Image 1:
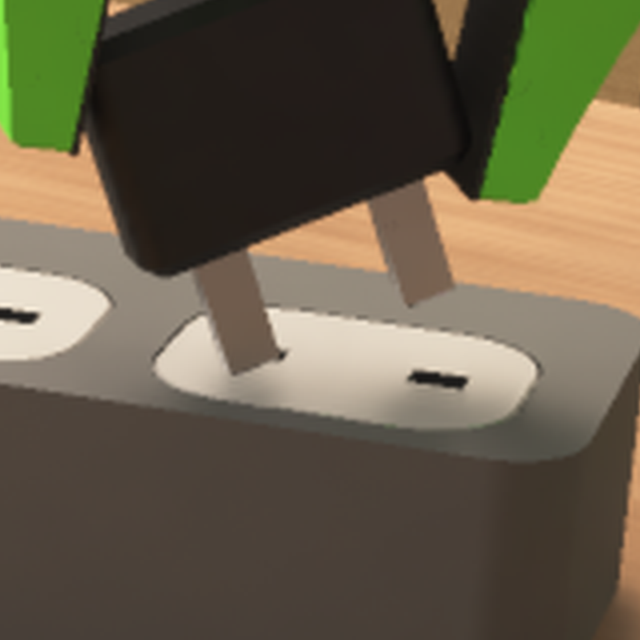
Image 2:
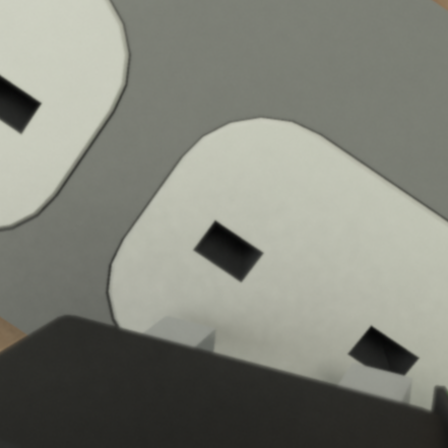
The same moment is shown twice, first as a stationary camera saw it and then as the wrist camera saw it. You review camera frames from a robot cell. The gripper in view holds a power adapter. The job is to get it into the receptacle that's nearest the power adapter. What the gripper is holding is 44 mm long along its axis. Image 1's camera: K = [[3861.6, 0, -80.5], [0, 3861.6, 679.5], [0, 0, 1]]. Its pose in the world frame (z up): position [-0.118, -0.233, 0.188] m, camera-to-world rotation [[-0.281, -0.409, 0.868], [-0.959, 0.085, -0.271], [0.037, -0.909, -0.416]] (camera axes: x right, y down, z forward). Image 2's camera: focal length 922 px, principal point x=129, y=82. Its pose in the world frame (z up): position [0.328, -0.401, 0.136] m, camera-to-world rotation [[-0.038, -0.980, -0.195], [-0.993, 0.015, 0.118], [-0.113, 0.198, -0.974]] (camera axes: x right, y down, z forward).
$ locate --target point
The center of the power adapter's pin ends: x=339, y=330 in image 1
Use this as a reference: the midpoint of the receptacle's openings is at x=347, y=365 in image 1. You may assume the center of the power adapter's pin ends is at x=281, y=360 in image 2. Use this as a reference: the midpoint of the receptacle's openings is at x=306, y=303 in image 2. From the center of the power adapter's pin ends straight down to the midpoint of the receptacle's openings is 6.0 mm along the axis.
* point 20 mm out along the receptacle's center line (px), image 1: x=361, y=203
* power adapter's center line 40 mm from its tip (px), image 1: x=240, y=11
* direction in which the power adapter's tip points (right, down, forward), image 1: [0.32, 0.87, 0.38]
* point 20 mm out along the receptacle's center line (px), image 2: x=321, y=393
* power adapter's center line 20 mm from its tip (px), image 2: x=217, y=436
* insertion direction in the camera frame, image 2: [0.11, -0.20, 0.97]
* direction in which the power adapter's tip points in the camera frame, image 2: [0.44, -0.08, 0.89]
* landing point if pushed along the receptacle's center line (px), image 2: x=279, y=335
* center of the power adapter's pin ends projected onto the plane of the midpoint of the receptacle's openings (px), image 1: x=335, y=379

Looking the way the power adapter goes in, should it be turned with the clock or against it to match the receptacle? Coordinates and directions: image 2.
With it

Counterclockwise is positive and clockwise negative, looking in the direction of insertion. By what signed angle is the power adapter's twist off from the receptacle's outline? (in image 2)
+30.7°

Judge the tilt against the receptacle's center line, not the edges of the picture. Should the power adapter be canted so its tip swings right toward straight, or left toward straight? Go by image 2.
Left

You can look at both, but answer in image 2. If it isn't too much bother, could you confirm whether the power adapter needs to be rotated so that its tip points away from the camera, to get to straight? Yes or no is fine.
No

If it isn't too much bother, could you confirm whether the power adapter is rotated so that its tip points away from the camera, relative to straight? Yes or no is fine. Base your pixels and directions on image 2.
Yes

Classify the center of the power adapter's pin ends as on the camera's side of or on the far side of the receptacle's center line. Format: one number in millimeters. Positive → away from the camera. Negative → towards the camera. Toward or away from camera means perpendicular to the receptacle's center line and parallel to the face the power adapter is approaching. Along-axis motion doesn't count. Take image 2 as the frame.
3.7

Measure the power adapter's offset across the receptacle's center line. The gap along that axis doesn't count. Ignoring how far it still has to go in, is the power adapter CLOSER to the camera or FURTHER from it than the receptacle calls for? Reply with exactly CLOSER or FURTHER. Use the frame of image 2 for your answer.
FURTHER

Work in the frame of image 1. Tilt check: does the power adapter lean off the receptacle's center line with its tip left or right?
right
